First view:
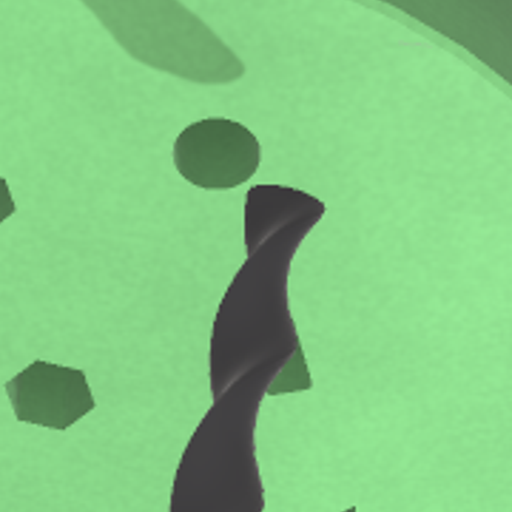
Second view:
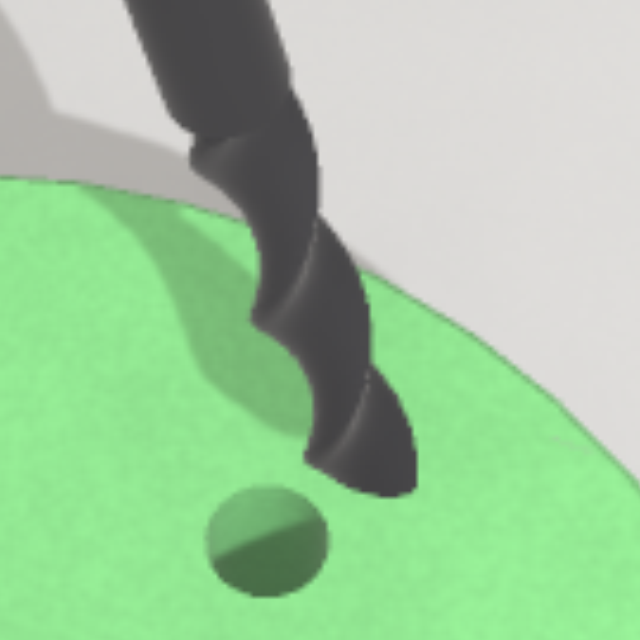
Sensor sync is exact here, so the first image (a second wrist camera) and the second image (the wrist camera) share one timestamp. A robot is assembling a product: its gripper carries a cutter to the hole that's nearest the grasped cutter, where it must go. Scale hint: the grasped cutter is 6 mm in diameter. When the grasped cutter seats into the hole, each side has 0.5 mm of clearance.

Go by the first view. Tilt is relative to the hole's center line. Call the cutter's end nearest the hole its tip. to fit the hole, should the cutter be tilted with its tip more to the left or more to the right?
left
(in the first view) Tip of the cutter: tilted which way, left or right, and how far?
10.0° to the right
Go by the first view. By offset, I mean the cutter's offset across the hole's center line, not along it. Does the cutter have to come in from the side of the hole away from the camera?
No
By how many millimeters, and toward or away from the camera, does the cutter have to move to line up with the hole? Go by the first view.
1.5 mm away from the camera.
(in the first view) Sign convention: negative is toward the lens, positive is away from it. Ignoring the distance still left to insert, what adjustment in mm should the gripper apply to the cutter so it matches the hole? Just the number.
1.5
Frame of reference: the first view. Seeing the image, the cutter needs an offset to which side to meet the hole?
The left
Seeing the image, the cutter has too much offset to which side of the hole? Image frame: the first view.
The right
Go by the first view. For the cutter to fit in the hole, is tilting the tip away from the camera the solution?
Yes
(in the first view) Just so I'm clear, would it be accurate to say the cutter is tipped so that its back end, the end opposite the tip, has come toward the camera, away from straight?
No
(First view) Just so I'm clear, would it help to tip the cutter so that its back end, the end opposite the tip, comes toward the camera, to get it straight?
Yes
